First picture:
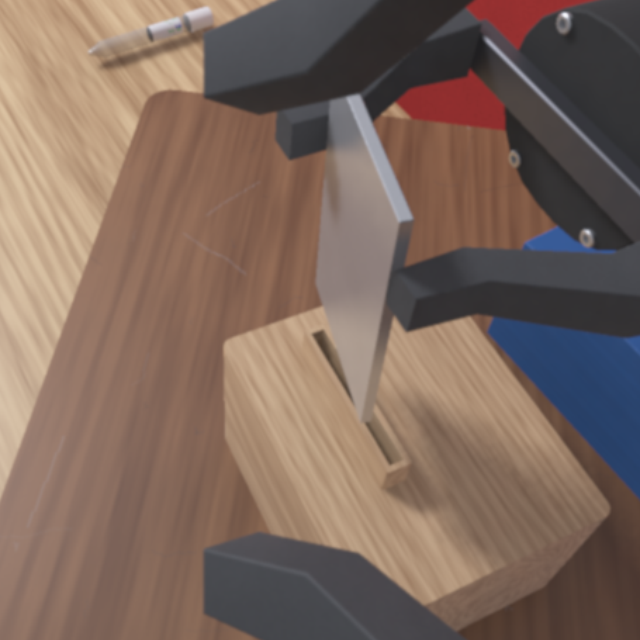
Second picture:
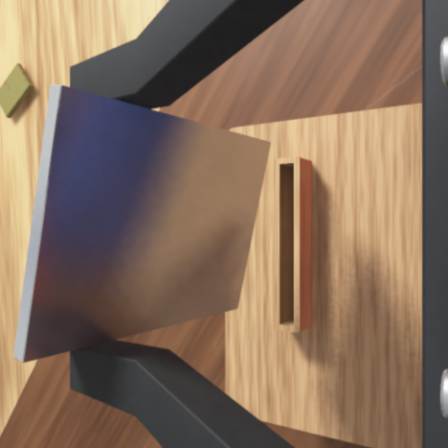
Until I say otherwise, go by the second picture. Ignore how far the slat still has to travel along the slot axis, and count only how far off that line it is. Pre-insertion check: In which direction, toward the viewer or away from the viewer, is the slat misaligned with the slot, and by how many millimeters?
Away from the viewer, 4 mm

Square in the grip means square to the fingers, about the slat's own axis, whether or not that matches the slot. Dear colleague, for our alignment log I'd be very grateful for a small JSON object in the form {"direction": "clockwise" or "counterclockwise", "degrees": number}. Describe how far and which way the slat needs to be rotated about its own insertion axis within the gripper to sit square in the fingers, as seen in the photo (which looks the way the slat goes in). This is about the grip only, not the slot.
{"direction": "counterclockwise", "degrees": 12}

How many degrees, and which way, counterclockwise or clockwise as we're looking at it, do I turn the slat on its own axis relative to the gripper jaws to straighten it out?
12 degrees counterclockwise

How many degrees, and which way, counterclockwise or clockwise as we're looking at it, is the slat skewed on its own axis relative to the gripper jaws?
12 degrees clockwise

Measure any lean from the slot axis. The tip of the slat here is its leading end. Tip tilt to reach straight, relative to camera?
2° away from the camera.

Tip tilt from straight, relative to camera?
2° toward the camera.

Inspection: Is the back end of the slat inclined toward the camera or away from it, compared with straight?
The back end is inclined 2° away from the camera.

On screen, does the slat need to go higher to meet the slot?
No

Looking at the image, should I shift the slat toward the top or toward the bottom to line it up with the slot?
Shift it toward the bottom of the image.

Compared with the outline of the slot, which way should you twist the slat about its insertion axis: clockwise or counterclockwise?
Twist it counterclockwise.

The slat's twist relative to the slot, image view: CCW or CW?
CW
